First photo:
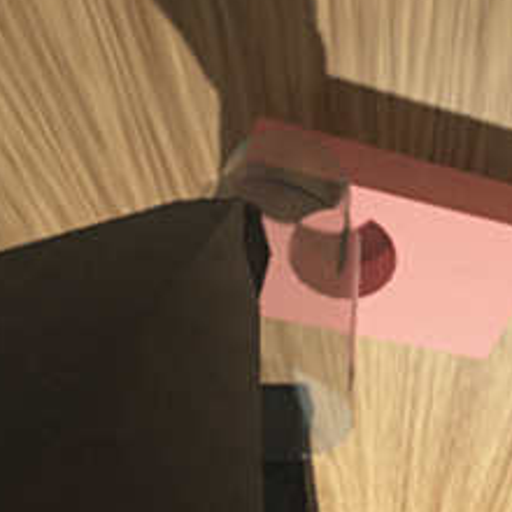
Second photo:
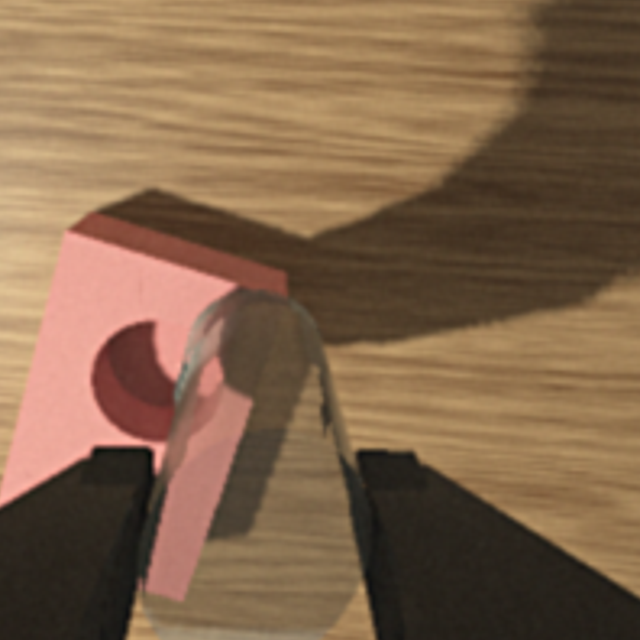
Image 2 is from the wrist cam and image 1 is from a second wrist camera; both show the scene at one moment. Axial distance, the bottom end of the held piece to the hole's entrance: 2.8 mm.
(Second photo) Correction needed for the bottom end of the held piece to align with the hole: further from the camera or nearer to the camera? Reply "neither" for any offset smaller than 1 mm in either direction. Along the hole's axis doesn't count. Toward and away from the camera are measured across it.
Further
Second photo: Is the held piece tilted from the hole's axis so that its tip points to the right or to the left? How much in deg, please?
1° left
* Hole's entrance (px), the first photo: (342, 258)
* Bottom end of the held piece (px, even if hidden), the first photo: (289, 192)
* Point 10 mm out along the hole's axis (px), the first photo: (338, 288)
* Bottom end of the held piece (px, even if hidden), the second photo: (254, 351)
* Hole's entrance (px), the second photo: (156, 383)
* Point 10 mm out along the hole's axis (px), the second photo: (147, 409)
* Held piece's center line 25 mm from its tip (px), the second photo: (253, 425)
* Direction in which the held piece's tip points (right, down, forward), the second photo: [0.03, -0.27, 0.96]
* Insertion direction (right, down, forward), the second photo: [0.04, -0.25, 0.97]
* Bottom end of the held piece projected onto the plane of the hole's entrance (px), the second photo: (254, 345)
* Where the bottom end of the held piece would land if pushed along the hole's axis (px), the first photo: (291, 184)
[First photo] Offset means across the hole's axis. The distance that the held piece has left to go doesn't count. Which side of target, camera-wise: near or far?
Near.
